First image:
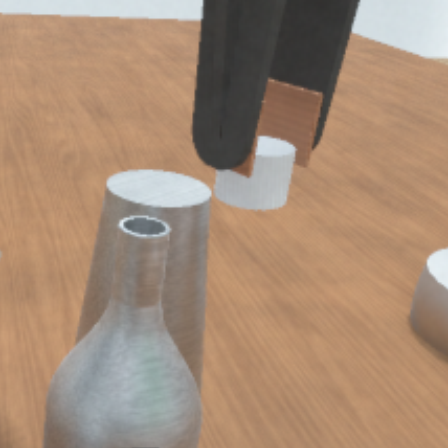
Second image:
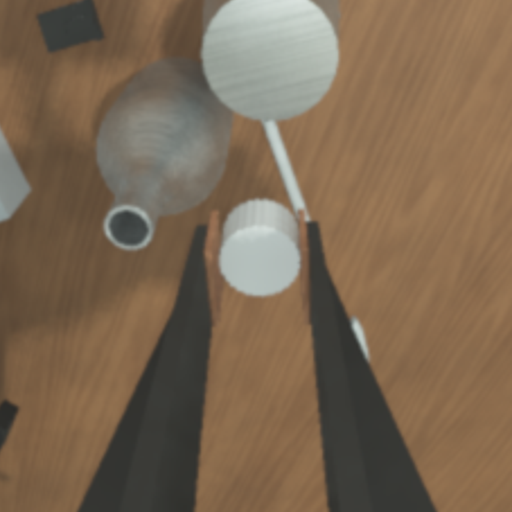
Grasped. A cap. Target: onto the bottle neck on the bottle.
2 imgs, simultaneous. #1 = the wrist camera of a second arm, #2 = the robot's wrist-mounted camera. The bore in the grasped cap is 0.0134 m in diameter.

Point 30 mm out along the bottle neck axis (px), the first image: (158, 106)
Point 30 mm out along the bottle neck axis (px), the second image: (102, 291)
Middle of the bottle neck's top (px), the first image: (144, 226)
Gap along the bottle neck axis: 2.8 mm
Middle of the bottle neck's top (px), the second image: (128, 228)
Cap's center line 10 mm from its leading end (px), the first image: (255, 161)
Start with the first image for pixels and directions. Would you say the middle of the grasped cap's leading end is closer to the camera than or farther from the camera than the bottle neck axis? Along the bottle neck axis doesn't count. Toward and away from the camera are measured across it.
Farther
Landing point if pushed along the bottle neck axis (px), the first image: (247, 206)
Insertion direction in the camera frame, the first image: [-0.05, 0.90, 0.43]
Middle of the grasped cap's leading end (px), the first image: (249, 196)
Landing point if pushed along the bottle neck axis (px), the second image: (261, 228)
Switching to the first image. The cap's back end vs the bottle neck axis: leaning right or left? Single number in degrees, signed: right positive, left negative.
-1
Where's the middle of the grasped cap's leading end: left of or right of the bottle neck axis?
Right
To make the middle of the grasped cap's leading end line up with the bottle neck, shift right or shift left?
Left
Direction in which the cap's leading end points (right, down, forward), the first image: [-0.03, 0.91, 0.42]
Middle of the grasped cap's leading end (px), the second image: (261, 233)
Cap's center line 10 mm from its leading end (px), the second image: (260, 252)
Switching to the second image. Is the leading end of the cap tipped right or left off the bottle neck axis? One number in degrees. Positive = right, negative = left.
+1
